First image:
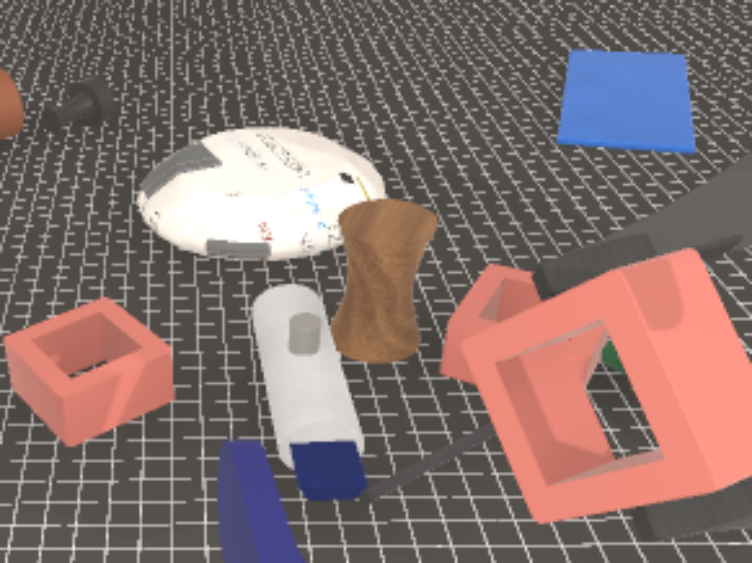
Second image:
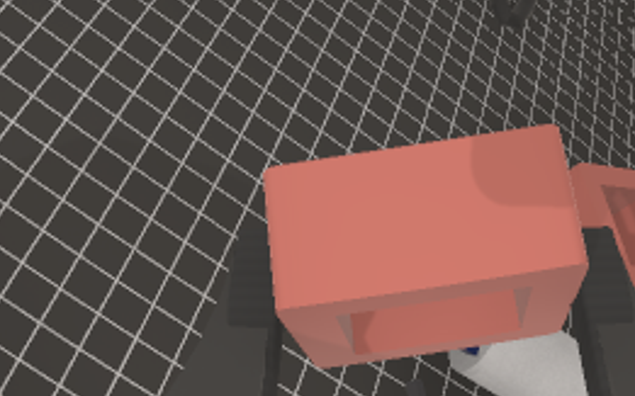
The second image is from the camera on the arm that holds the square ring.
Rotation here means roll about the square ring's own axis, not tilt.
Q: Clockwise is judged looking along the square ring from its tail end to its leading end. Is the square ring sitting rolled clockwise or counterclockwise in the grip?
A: Counterclockwise
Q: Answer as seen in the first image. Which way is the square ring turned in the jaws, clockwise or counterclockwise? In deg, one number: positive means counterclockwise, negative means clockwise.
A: -5.1
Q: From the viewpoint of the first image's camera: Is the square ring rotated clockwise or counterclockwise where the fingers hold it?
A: Clockwise
